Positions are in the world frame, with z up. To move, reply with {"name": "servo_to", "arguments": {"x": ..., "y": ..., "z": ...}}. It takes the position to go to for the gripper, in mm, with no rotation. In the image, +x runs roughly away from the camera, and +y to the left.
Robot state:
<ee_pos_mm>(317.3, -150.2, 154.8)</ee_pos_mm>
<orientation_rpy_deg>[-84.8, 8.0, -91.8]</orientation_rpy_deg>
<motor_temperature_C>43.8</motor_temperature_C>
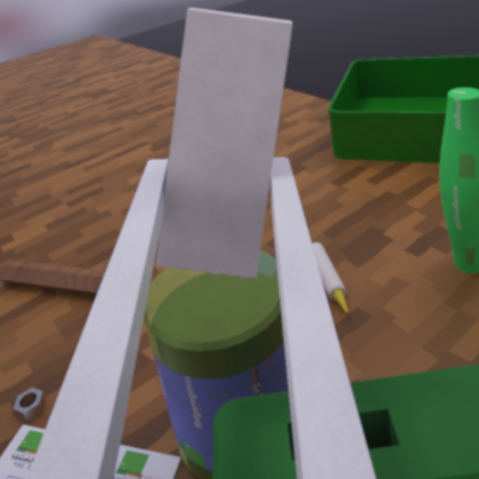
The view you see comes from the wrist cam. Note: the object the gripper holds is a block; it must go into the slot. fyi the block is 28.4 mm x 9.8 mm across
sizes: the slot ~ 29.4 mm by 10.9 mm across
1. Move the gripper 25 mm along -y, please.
{"name": "servo_to", "arguments": {"x": 317.3, "y": -175.2, "z": 154.8}}

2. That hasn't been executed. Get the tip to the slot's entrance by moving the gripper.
{"name": "servo_to", "arguments": {"x": 297.2, "y": -180.6, "z": 108.2}}
